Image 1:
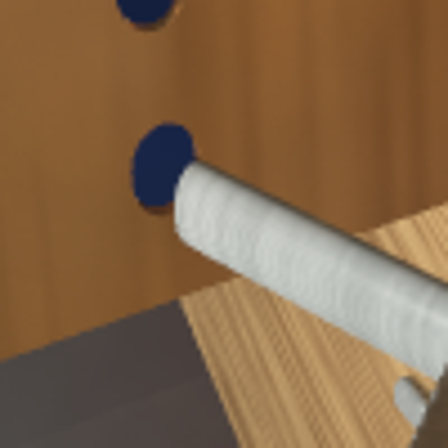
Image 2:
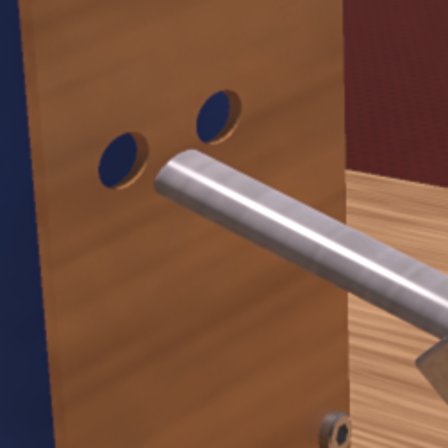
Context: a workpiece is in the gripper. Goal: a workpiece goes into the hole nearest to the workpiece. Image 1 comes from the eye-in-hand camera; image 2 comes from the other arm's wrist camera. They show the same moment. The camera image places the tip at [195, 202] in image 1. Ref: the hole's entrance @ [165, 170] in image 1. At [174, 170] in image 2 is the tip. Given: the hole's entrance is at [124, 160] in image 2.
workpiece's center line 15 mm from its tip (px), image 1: [307, 261]
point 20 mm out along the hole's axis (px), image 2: [273, 173]
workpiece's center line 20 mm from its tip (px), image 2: [322, 245]
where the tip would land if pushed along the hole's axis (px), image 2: [125, 166]
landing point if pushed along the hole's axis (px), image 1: [173, 165]
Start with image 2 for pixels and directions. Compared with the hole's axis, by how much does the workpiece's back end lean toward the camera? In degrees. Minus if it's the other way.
-9
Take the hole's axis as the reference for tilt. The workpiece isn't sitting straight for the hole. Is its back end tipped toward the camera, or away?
Away
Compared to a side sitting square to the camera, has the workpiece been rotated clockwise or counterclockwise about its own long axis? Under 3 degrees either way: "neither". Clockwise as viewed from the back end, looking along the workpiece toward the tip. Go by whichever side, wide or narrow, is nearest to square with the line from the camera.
counterclockwise
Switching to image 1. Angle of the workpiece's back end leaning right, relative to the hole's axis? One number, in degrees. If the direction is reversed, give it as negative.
21
